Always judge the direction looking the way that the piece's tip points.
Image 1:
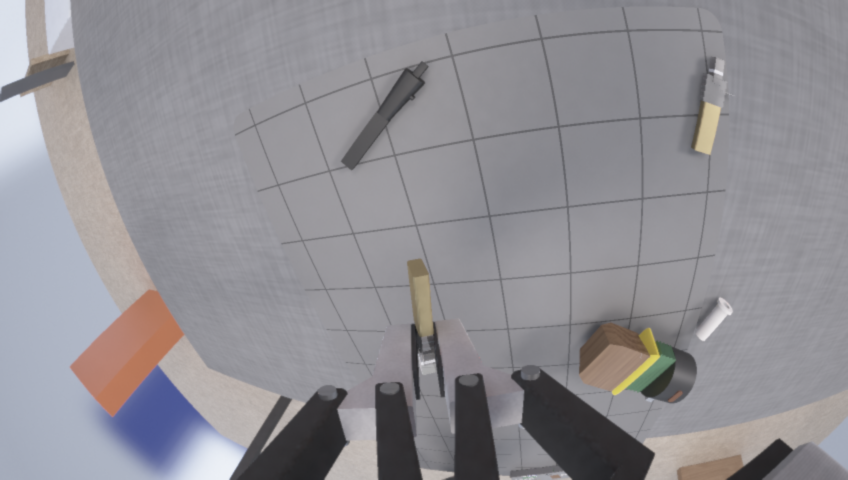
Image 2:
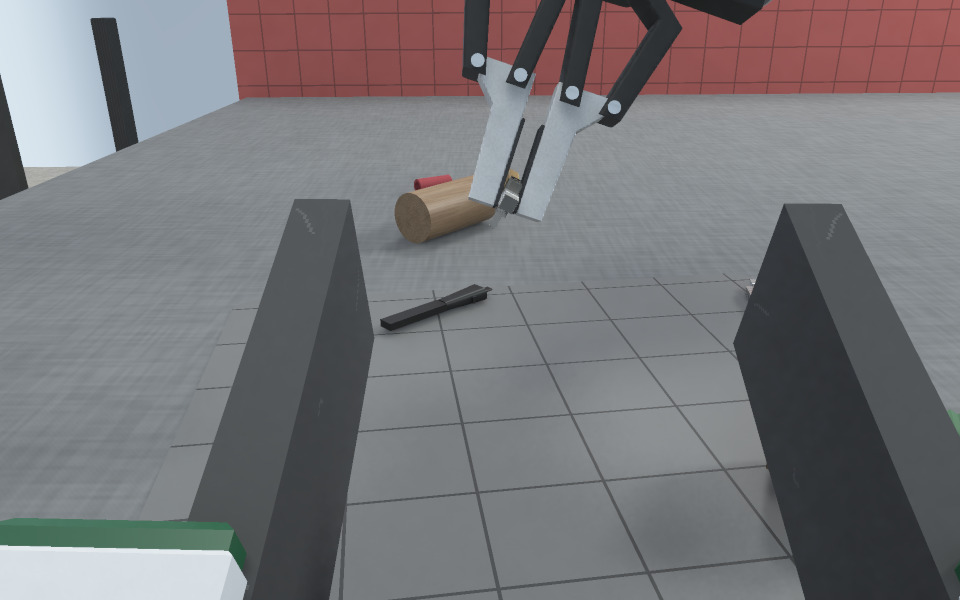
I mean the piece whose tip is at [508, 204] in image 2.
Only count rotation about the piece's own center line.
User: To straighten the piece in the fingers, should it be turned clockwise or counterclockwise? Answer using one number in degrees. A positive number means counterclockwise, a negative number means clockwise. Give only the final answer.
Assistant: -10.0

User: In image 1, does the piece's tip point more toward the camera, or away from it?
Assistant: away

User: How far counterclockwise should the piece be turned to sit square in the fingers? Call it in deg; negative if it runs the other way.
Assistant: -10.0
